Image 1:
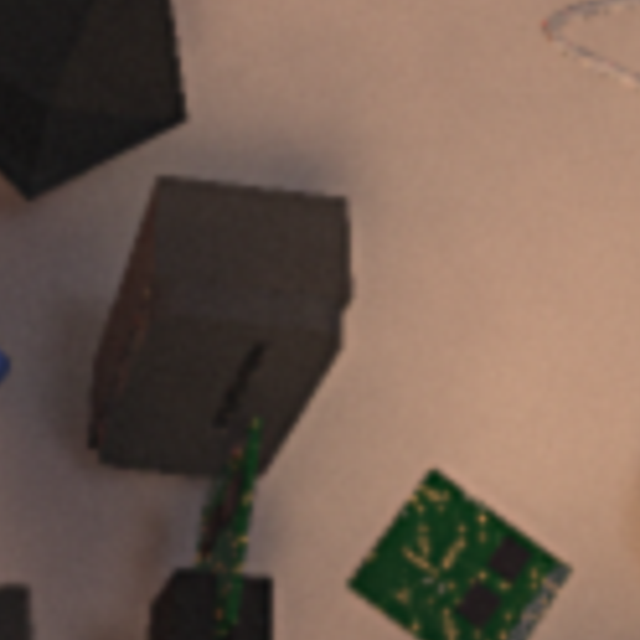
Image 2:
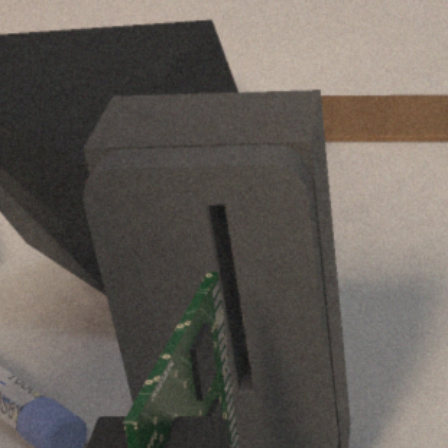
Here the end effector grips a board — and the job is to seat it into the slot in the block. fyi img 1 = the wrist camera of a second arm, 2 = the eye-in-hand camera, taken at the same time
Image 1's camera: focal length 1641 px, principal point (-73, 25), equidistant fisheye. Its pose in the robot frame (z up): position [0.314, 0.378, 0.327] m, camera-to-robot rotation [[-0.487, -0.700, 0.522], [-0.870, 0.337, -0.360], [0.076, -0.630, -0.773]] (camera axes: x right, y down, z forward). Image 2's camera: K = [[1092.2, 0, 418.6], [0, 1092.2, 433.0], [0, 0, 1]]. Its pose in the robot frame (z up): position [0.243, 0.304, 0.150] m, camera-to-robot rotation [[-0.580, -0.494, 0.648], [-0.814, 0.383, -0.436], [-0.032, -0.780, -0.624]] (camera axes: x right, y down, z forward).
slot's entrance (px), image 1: (237, 389)
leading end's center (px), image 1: (231, 460)
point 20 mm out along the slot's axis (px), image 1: (236, 483)
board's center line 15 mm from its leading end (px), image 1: (222, 529)
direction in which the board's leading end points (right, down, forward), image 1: [0.21, -0.72, 0.66]
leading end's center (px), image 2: (225, 369)
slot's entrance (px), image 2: (232, 304)
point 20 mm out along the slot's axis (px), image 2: (215, 371)
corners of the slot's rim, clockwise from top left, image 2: (208, 206), (224, 205), (253, 391), (239, 392)
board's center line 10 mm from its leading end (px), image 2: (209, 403)
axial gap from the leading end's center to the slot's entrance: 13.3 mm
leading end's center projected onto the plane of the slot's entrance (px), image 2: (235, 325)
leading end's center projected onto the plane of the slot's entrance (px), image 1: (232, 399)
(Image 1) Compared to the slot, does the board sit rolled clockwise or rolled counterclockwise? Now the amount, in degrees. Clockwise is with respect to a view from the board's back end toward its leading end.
clockwise, 2 deg
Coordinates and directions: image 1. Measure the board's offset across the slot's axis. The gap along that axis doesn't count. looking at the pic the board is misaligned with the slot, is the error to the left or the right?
to the left
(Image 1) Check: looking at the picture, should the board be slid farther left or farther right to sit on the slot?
Farther right
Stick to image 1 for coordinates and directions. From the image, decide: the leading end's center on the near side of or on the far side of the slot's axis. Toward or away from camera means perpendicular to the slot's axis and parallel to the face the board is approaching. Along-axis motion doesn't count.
far side
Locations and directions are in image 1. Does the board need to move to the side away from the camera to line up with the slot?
No
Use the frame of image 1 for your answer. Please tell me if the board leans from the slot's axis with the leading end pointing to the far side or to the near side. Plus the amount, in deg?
far side, 4 deg
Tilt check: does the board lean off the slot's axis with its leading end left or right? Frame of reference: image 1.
right
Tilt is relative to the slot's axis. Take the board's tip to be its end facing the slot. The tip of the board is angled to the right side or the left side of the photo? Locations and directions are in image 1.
It is angled to the right side.
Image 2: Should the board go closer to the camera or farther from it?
Closer
